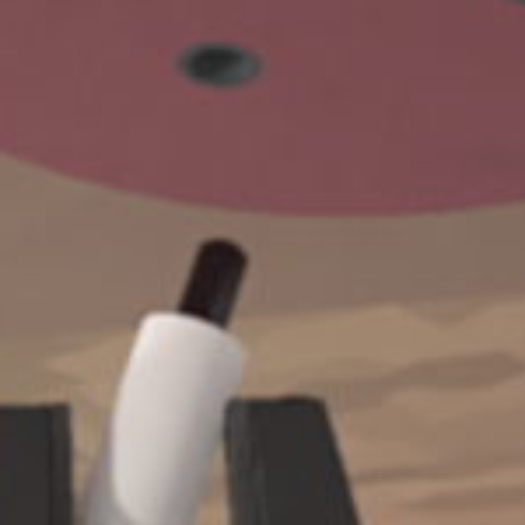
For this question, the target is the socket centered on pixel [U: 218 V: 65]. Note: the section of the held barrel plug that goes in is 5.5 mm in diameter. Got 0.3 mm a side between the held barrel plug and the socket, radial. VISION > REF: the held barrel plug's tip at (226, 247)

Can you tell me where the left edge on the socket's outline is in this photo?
(187, 63)
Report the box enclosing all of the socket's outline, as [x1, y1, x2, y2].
[187, 48, 250, 82]
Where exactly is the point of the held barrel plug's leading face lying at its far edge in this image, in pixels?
(225, 255)
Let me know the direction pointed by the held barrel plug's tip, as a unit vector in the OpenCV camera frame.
[0.34, -0.84, 0.42]
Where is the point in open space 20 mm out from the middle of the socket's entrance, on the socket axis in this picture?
(201, 251)
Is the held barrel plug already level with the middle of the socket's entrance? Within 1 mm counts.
no
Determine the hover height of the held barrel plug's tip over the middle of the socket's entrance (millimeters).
12.3 mm
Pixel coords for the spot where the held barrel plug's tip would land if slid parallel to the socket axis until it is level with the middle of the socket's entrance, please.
(234, 144)
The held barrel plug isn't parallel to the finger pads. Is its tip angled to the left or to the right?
right
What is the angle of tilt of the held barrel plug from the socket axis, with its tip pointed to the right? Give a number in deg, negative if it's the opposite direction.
12
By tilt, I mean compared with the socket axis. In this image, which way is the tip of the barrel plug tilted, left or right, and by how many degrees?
Right, 12 degrees
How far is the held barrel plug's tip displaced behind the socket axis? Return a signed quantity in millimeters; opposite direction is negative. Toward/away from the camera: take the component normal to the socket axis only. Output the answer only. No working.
15.3
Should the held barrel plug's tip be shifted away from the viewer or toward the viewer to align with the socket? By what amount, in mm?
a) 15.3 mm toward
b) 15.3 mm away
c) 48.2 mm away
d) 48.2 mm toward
a
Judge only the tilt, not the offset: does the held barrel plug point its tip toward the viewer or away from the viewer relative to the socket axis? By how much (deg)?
away, 2°
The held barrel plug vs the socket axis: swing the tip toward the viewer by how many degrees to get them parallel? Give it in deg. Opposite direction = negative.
2
